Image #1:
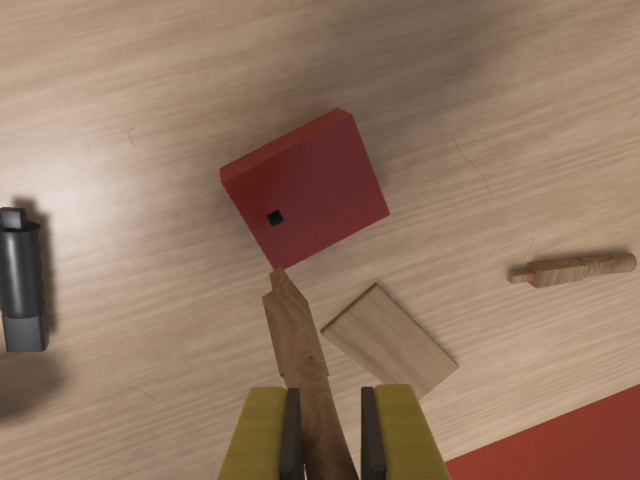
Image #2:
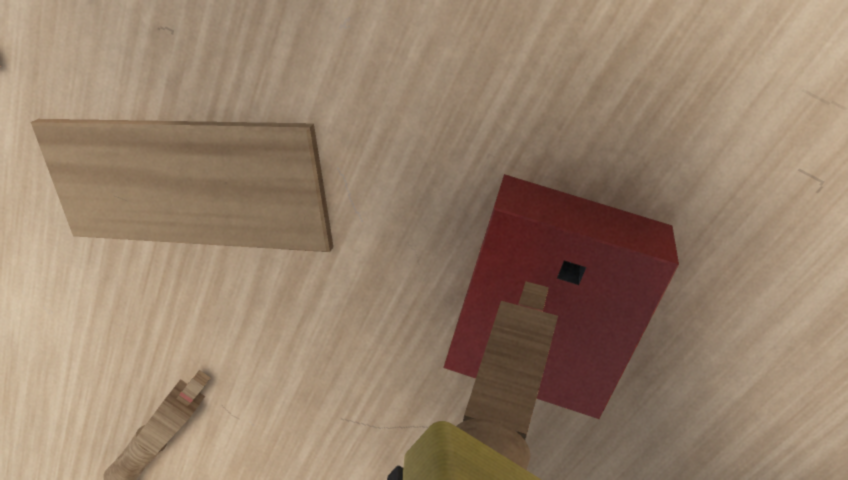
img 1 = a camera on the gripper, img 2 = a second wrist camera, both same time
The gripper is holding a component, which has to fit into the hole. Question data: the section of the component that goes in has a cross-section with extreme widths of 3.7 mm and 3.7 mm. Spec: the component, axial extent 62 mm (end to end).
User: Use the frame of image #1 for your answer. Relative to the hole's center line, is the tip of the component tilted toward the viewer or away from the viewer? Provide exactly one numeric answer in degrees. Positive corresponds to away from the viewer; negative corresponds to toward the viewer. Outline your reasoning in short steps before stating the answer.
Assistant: If it were straight, the component would be seen about 31° from end-on
It's seen about 36° from end-on
Its rear end leans 36 - 31 = 5° away from the viewer, so its tip points toward the viewer
Answer: -5
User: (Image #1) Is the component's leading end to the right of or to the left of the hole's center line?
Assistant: Left
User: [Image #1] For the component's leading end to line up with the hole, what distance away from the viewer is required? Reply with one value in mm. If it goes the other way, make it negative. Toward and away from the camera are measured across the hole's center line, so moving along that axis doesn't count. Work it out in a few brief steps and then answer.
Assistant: Image #1: tip at (278, 274), hole at (275, 218)
Image #2: tip at (535, 293), hole at (571, 272)
Let g be the gap along the axis, d the offset away from image #1's camera, and s the offset to the right in image #1
s ≈ -4.3 mm
In image #1 it looks 14.4 mm out along the axis: 0.4 g + 0.92 d + 0.04 s = 14.4
In image #2 it looks 3.9 mm out along the axis: 0.55 g - 0.35 d + 0.76 s = 3.9
Solving: g = 18.1 mm, d = 8.0 mm
Answer: -8.0
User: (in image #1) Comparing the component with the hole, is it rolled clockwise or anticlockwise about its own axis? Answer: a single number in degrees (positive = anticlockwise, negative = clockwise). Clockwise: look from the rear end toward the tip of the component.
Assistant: 6
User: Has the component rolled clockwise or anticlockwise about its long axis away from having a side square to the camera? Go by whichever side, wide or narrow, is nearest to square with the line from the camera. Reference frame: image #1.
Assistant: Anticlockwise
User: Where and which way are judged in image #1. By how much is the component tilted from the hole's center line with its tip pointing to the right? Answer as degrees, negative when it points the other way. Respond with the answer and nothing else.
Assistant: 1
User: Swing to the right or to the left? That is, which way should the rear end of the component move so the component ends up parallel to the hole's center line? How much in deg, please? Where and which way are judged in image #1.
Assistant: Right, 1°
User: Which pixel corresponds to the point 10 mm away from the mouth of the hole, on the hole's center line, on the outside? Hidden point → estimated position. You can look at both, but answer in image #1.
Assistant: (280, 231)
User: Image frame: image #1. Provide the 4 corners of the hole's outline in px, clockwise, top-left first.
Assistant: (265, 215), (278, 209), (284, 220), (272, 227)
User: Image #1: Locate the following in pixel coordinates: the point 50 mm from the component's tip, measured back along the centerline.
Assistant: (323, 444)
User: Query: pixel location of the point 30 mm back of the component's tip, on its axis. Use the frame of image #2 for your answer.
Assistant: (498, 418)
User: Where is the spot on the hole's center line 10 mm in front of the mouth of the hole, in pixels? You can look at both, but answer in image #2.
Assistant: (568, 303)
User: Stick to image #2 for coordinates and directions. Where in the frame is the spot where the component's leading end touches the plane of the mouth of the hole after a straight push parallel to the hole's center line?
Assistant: (543, 237)
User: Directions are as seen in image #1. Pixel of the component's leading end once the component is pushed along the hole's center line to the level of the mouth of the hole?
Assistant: (269, 245)
